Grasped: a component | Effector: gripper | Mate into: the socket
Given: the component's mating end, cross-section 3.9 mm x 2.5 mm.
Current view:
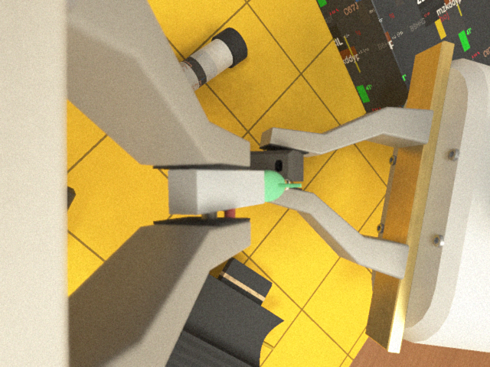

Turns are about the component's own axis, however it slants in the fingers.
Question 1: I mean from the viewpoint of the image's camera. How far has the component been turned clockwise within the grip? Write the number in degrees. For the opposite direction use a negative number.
0

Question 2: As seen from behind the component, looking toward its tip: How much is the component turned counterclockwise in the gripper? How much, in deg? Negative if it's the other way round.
0
